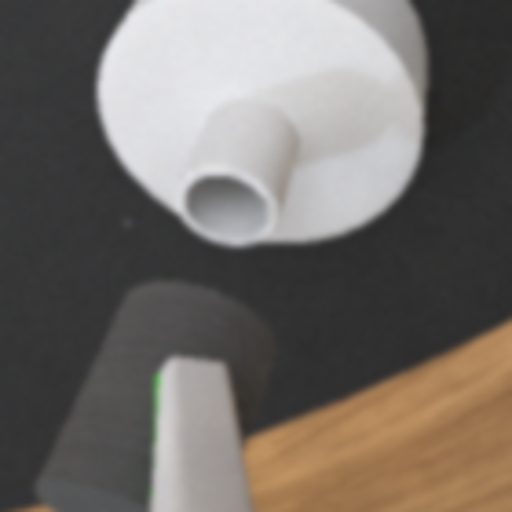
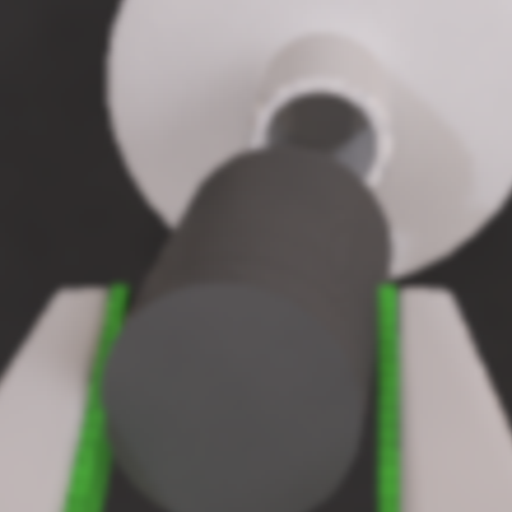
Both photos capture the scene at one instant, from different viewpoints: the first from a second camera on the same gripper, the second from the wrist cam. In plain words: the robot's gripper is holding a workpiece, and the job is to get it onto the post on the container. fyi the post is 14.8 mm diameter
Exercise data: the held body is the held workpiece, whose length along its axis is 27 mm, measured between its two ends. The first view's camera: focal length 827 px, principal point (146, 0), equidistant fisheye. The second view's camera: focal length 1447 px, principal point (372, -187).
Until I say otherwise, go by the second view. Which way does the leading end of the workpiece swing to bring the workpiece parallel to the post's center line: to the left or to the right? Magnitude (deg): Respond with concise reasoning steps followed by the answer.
Leading end at (286, 245)
20 mm back along its center line: (246, 359)
If it were straight, that would be at (271, 362)
The difference has a component of 25.3 px to the left
At about 12.79 px/mm, that's 25.3 / 12.79 = 2.0 mm
Its tail end leans asin(2.0 / 20) = 6° that way, so its leading end points to the right
Answer: Left, 6°
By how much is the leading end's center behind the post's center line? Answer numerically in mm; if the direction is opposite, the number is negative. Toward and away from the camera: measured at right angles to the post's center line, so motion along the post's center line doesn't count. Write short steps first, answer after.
The second view: leading end at (286, 245), post at (320, 146)
The first view: leading end at (198, 327), post at (226, 208)
Let g be the gap along the axis, d the offset away from the second view's camera, and s the offset to the right in the second view
s ≈ -2.2 mm
In the second view it looks 9.1 mm out along the axis: 0.38 g + 0.92 d + 0.02 s = 9.1
In the first view it looks 15.2 mm out along the axis: 0.72 g + 0.13 d - 0.68 s = 15.2
Solving: g = 18.6 mm, d = 2.2 mm
Answer: 2.2
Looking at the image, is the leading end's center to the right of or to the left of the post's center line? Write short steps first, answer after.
Leading end at (286, 245), post at (320, 146)
Gap along the axis ≈ 18.5 mm
Pushed straight on, it lands at (297, 164)
Its miss has a component of 20.8 px to the left
Scale that way ≈ 9.58 px/mm
Offset = 20.8 / 9.58 = 2.2 mm
Answer: Left
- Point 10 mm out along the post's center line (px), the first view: (207, 261)
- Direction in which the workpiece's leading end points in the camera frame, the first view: [0.34, -0.57, 0.75]
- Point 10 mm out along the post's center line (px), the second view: (316, 186)
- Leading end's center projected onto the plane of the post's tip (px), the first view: (234, 224)
